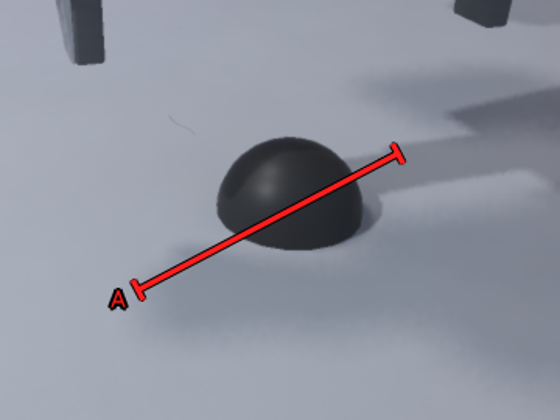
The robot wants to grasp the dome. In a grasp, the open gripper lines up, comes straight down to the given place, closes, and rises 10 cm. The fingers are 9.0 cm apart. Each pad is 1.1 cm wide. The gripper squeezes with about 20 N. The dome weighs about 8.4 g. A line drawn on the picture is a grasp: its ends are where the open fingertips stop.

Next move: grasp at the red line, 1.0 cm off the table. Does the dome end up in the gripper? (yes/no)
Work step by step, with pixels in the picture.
Open fingertips: (137, 289) and (397, 153)
Way in: clear.
The fingers overlap it by 0.8 cm from their tips.
They meet a corner or a slope.
That's too steep for friction to hold.
Answer: no
